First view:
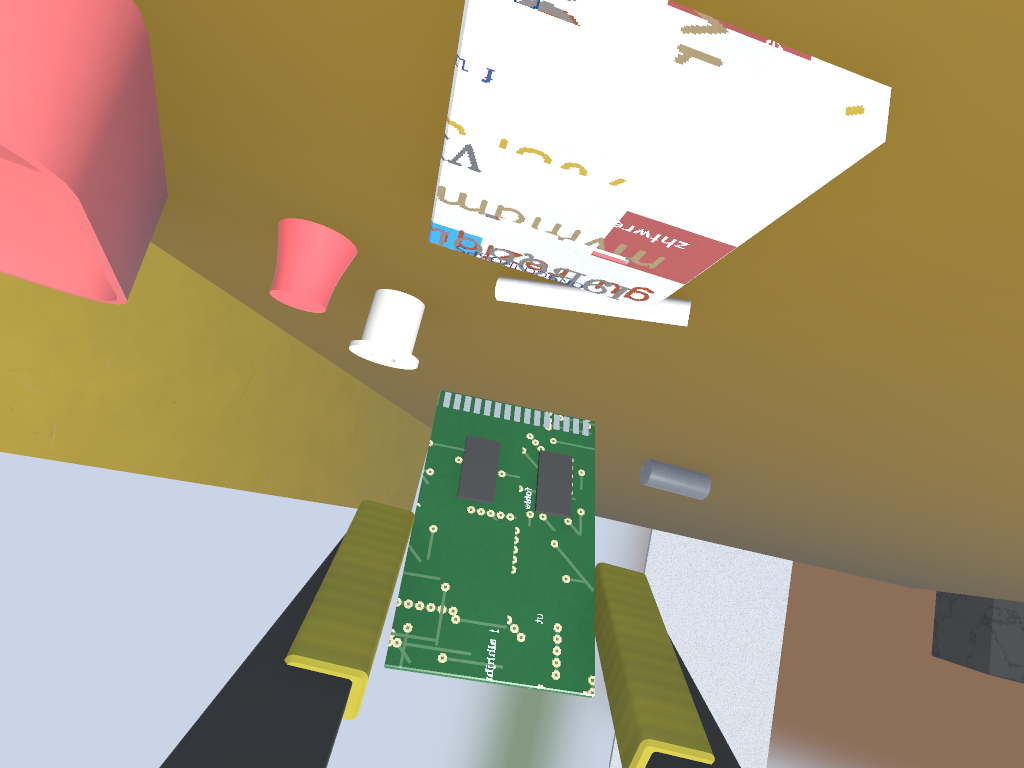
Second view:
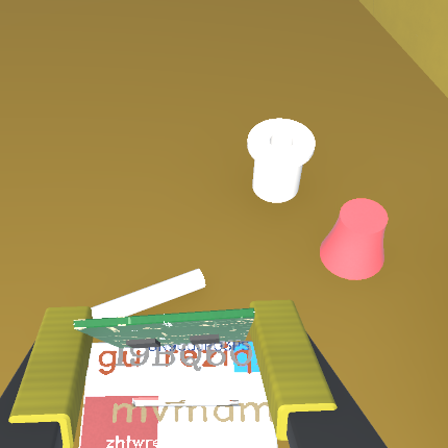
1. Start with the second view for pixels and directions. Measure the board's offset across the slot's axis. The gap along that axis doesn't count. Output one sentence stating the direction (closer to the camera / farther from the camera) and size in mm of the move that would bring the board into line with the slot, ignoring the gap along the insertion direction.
Move it 1 mm farther from the camera.

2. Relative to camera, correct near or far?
Far

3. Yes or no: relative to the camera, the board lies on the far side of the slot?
No

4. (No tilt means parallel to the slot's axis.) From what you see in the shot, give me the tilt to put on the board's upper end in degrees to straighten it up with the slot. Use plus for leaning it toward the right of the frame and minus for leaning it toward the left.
3°

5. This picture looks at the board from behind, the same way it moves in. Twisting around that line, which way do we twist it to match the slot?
Clockwise.

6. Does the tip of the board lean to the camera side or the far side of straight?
It leans to the far side, by 26°.

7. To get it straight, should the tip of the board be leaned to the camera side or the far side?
Lean it 26° to the camera side.
